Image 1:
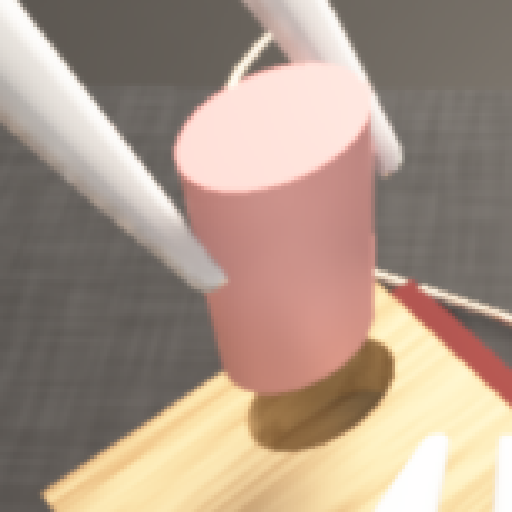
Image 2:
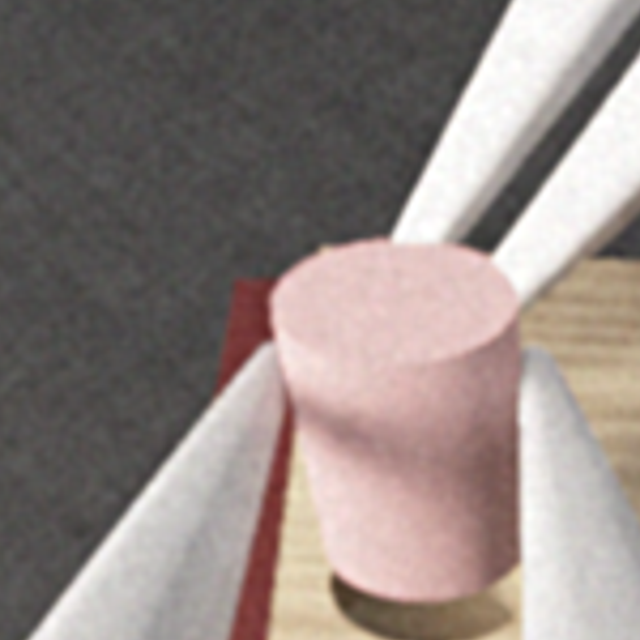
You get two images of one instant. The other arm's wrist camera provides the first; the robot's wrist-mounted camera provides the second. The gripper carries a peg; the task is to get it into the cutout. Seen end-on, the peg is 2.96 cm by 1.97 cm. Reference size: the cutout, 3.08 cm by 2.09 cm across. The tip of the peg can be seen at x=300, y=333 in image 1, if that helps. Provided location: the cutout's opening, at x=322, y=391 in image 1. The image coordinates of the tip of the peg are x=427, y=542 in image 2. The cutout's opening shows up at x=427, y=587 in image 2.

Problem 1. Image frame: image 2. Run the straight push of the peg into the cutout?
No. Tilt the peg's top 2° right and 7° towards the camera, pivoting on its tip. Twist it 2° clockwise, as seen from its top. Move the peg 1.1 mm away from the camera. Then slide it straight in.
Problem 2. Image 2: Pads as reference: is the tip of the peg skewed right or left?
Right
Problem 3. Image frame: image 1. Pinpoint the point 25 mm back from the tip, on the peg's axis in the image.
x=290, y=248
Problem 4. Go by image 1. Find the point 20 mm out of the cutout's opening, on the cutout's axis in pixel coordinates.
x=304, y=330
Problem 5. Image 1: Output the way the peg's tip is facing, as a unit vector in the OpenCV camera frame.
[-0.10, 0.59, 0.80]
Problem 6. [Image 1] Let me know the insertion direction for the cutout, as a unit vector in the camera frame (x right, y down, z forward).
[0.01, 0.63, 0.78]
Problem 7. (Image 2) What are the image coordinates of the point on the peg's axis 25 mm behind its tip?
x=413, y=442
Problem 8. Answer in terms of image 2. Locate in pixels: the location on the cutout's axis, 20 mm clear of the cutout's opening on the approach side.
x=423, y=530
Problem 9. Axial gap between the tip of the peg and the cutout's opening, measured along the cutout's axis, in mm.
18.3 mm
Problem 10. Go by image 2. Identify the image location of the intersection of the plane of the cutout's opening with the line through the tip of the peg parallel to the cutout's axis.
x=430, y=593
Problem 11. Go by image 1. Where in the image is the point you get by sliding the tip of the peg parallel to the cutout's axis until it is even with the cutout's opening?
x=316, y=390
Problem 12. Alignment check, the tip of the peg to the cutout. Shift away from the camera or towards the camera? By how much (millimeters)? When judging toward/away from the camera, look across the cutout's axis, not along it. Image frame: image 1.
0.8 mm towards
